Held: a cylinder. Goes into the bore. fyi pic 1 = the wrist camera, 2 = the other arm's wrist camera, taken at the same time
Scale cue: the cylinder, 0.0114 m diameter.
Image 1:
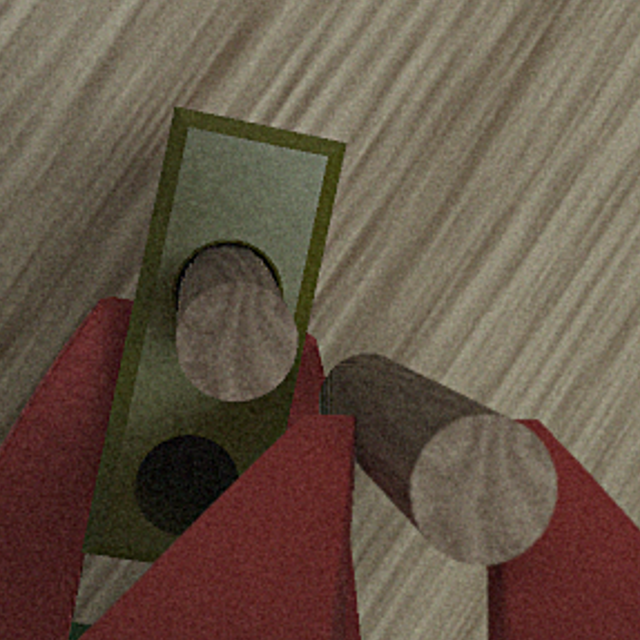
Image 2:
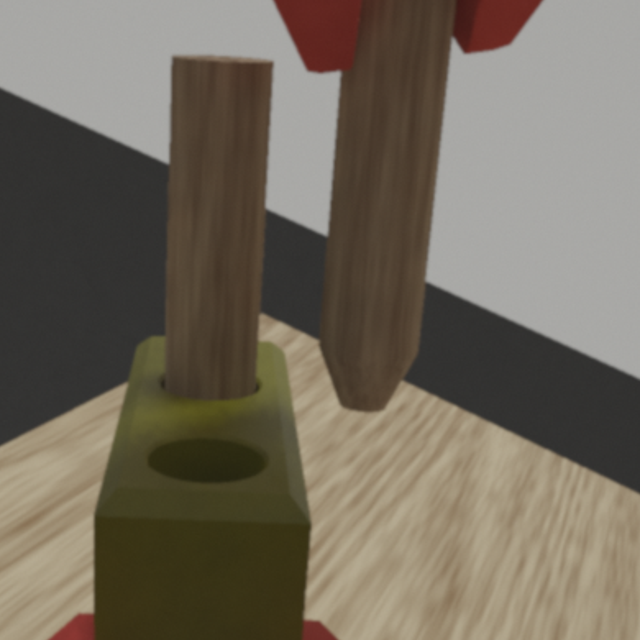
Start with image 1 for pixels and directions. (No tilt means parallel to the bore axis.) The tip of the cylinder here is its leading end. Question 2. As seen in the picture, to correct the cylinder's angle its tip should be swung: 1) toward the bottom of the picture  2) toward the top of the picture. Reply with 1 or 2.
2
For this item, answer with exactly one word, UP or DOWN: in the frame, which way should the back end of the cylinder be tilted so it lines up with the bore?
DOWN
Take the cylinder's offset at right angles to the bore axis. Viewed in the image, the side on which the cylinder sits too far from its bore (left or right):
Right
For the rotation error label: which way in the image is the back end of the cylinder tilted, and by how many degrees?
Right, 2°
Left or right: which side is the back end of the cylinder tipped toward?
Right
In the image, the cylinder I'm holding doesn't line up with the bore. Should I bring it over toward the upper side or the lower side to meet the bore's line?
lower
